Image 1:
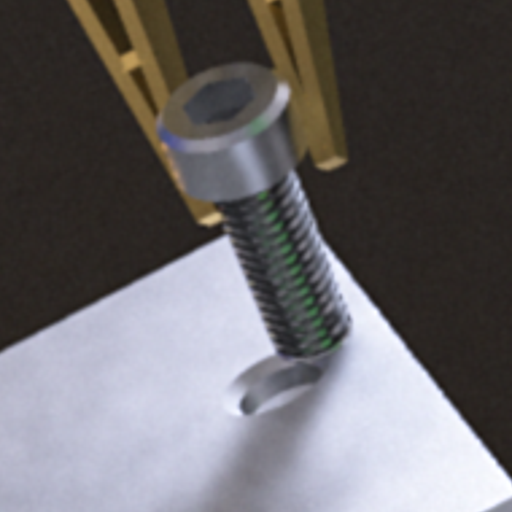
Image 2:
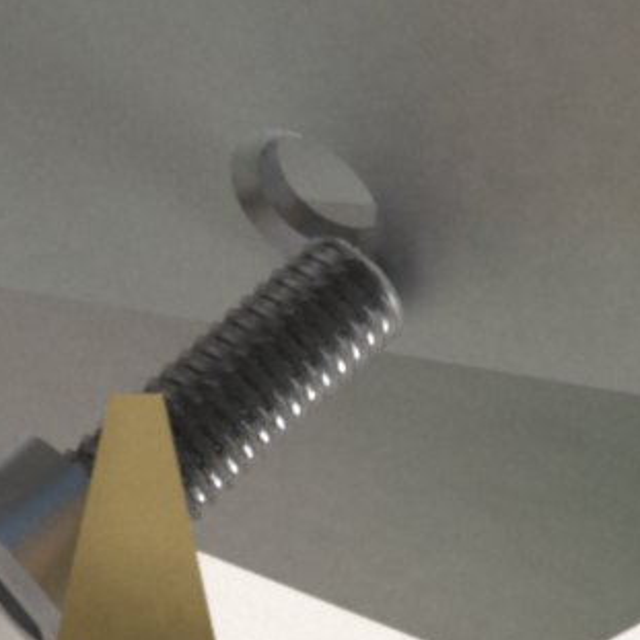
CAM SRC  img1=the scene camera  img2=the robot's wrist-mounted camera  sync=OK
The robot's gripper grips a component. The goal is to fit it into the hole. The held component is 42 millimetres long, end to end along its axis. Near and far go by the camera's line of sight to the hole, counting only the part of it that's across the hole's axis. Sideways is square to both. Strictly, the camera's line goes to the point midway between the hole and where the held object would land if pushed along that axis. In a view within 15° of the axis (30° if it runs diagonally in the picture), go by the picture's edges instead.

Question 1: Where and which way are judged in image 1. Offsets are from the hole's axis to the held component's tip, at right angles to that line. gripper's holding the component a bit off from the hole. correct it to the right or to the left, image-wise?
to the left
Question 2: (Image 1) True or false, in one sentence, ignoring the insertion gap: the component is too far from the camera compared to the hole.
True, it is too far from the camera.
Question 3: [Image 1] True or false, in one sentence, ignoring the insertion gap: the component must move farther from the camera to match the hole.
False, it must not move farther from the camera.
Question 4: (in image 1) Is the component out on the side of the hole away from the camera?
Yes
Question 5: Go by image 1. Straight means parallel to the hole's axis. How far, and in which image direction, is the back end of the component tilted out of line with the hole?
3° to the right
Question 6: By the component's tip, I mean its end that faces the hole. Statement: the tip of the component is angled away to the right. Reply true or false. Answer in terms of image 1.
false
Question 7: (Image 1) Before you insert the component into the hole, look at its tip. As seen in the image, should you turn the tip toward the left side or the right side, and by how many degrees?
The right side, 3 degrees
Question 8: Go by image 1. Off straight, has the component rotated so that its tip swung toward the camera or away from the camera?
Away from the camera
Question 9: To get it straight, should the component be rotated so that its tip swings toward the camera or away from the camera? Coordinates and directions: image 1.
Toward the camera
